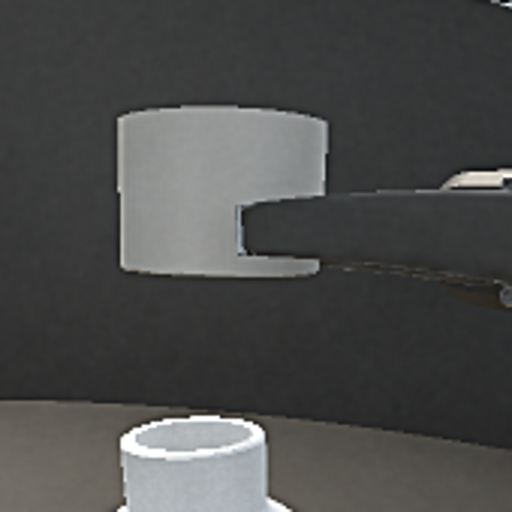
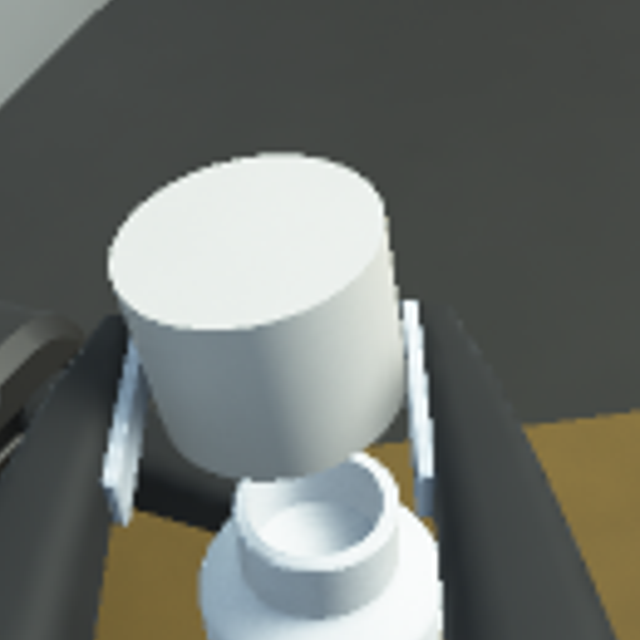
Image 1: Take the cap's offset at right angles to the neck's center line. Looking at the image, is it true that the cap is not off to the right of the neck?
No

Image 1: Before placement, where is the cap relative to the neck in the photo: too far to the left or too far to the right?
It's too far to the right.

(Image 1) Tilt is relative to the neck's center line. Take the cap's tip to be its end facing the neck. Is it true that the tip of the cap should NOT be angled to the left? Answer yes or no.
yes

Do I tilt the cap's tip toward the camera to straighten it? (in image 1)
Yes.

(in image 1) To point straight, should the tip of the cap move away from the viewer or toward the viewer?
toward

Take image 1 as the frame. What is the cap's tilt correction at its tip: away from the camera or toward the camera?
The tip needs 5.0° toward the camera.
